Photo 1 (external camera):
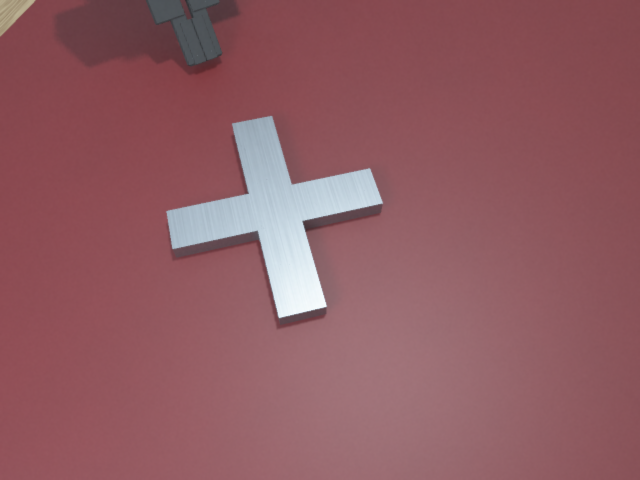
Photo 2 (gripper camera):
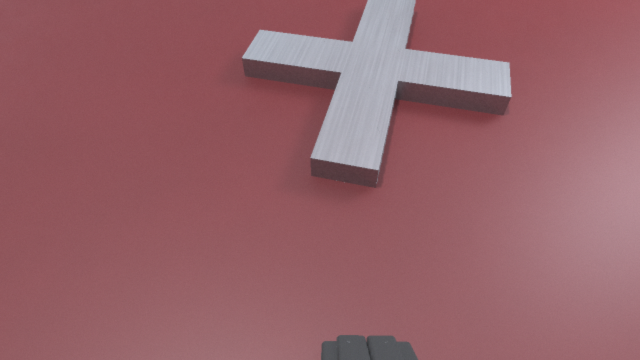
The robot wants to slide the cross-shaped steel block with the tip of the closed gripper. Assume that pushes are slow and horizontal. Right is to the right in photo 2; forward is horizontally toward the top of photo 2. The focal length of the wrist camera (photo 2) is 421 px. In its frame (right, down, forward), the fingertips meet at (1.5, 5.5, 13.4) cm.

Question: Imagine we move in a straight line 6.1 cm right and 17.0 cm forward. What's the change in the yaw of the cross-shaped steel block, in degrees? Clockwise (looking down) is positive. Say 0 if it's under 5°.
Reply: -33
